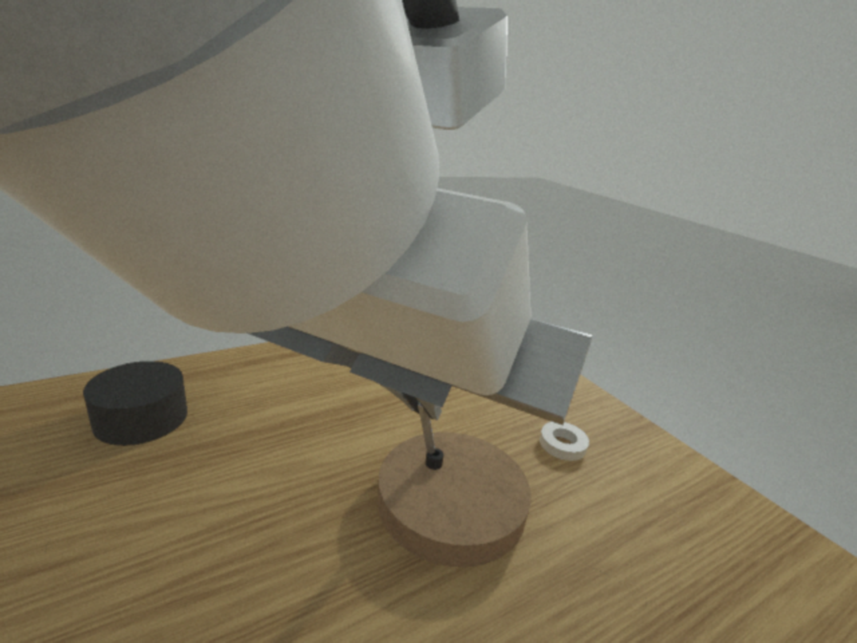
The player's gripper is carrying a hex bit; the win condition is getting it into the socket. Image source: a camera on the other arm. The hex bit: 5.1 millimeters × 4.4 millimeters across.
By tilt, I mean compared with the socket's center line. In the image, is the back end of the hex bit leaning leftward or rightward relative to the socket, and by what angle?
Leftward, 8°

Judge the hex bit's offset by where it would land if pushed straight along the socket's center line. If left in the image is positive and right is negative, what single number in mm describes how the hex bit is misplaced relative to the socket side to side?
+2.4 mm

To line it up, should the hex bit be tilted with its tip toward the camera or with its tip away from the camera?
Tilt it 26° with its tip toward the camera.

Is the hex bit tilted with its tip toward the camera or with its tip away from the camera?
It's tilted 26° with its tip away from the camera.

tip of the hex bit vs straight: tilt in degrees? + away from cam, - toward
+26°
